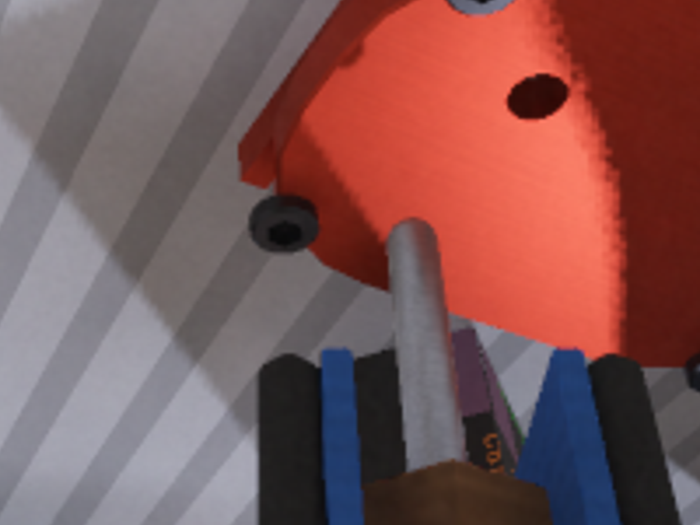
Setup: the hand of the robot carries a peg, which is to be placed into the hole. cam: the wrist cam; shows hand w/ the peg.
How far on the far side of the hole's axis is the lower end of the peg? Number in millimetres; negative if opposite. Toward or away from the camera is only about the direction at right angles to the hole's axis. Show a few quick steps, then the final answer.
Leading end at (410, 224), hole at (537, 97)
Gap along the axis ≈ 10.3 mm
Pushed straight in, it lands at (395, 141)
Its miss has a component of 9.5 px away from the camera
Scale that way ≈ 8.01 px/mm
Offset = 9.5 / 8.01 = 1.2 mm
Answer: 1.2
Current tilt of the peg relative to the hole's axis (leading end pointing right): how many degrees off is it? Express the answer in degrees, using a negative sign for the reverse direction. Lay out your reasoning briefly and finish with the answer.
Leading end at (410, 224)
20 mm back along its center line: (432, 422)
If it were straight, that would be at (444, 419)
The difference has a component of 12.4 px left
At about 13.37 px/mm, that's 12.4 / 13.37 = 0.9 mm
Its rear end leans asin(0.9 / 20) = 3° that way, so its leading end points right
Answer: 3
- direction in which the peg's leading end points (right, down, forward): [0.00, -0.75, 0.66]
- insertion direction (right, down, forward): [-0.04, -0.74, 0.67]
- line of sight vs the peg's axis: 48°
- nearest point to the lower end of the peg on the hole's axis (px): (561, 179)
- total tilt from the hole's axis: 3°
